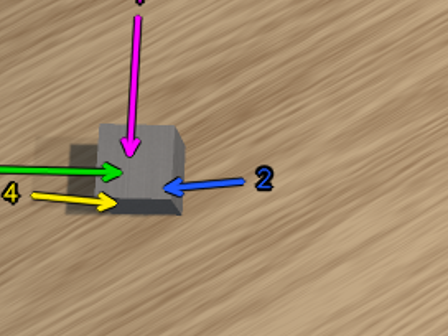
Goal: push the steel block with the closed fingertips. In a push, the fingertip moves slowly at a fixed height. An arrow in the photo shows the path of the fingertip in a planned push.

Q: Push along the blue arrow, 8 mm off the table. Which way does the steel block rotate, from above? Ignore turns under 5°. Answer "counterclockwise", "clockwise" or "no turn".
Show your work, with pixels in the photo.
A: The push goes from (241, 181) to (166, 188).
In the photo, it goes mostly left.
The center of mass is at (142, 170).
The push's line passes below the center of mass.
Pushing left, below the center of mass, turns it clockwise.
Answer: clockwise
